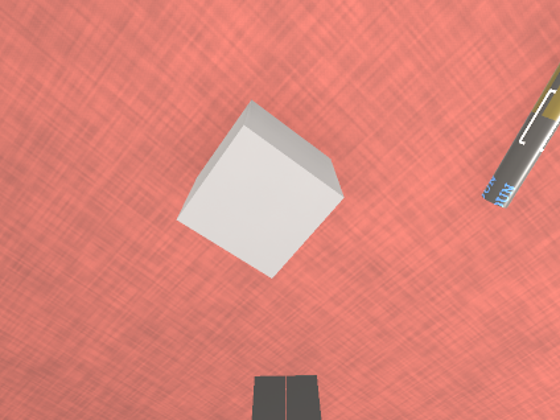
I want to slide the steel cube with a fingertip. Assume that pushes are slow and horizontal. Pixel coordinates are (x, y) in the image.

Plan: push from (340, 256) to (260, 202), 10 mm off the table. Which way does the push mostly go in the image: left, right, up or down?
left

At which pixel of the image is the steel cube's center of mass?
(261, 186)

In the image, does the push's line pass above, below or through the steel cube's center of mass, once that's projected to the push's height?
Below it

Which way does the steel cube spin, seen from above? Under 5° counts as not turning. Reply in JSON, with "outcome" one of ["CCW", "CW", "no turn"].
{"outcome": "CW"}
